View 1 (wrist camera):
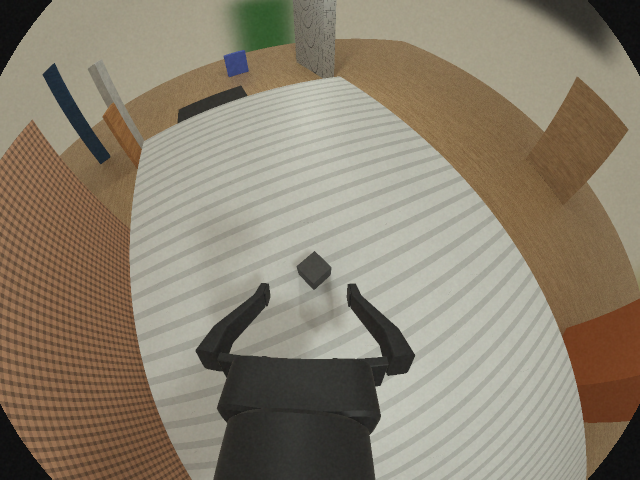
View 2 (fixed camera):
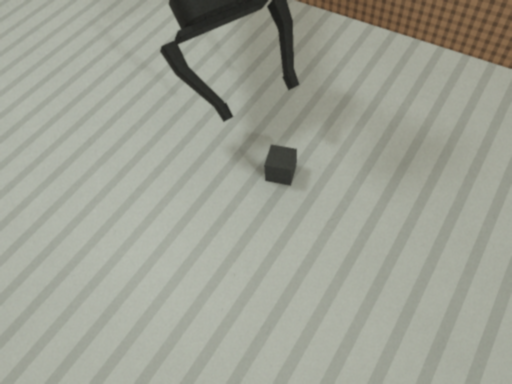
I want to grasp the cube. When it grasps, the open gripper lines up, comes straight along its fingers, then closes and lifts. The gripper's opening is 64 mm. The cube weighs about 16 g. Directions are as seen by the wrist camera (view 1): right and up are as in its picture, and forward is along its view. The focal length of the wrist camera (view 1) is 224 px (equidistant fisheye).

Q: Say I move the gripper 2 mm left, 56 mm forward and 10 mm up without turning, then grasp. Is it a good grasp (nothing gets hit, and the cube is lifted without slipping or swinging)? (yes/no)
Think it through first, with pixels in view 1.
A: Open fingertips: [278, 269] and [338, 269]
Their height above the table: 20 mm
Way in: clear.
The fingers overlap it by 17 mm from their tips.
Width at the pads: 36 mm
Once gripped, the pads press on it head-on.
Weight: about 16 g
Center of mass: [314, 271]
The pads can hold that.
Answer: yes

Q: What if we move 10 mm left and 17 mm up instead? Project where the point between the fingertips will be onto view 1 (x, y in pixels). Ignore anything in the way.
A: [295, 270]

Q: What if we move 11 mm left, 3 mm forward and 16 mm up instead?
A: [295, 271]

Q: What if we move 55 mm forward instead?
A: [310, 279]

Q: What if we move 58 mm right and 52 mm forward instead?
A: [365, 279]

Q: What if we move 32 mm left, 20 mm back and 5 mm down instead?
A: [264, 302]

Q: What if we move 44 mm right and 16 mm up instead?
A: [361, 271]
